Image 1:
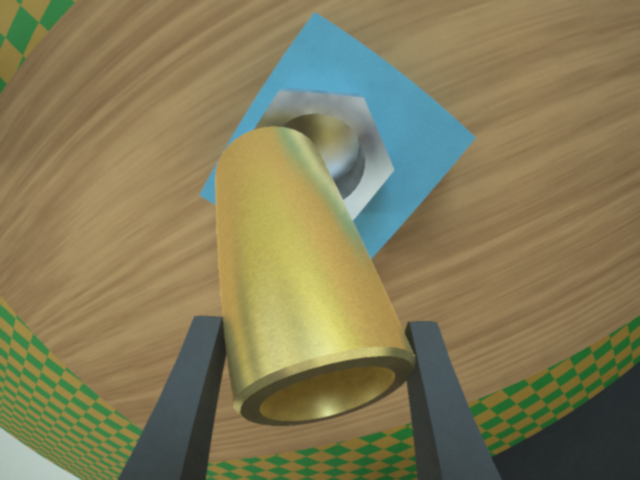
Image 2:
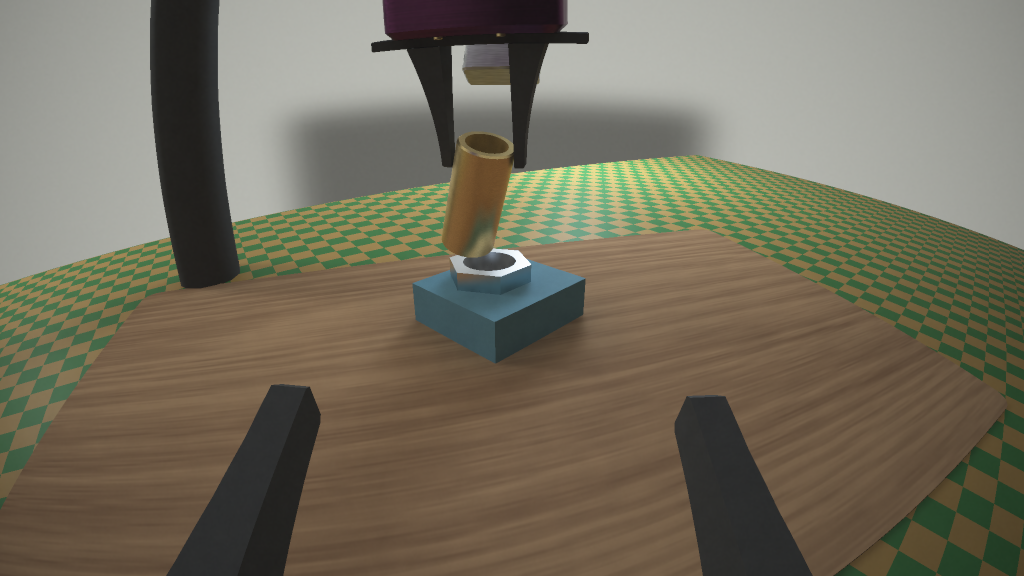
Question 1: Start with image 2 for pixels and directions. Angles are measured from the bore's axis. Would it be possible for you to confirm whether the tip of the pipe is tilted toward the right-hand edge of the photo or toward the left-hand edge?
It is tilted toward the left-hand edge.
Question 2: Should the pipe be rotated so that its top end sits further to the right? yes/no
no
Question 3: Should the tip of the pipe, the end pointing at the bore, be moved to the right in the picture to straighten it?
Yes
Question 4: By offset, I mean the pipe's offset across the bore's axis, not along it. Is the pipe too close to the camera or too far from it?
Too far
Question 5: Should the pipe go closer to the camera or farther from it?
Closer
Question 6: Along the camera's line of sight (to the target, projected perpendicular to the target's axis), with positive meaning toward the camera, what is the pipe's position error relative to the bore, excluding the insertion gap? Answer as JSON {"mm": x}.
{"mm": -3.2}
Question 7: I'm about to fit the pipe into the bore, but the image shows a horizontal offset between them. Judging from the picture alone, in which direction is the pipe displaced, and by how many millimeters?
Left, 14.2 mm.
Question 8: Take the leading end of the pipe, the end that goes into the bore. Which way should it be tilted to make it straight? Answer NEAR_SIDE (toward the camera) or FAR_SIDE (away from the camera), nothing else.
NEAR_SIDE
